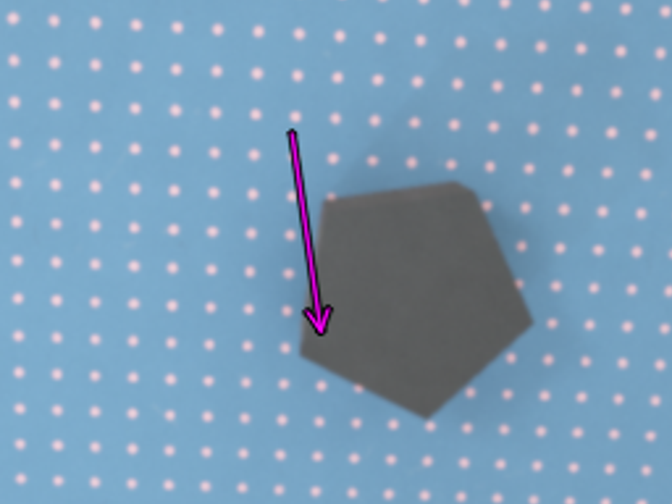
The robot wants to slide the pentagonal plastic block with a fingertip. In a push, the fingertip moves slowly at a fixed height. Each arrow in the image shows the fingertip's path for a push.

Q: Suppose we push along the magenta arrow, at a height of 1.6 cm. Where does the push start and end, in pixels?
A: From [292, 133] to [320, 331]

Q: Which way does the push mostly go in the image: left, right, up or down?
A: down

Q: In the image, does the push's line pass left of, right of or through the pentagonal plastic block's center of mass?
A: Left of it

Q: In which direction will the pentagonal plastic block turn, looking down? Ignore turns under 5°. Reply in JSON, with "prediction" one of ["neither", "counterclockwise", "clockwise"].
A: {"prediction": "counterclockwise"}
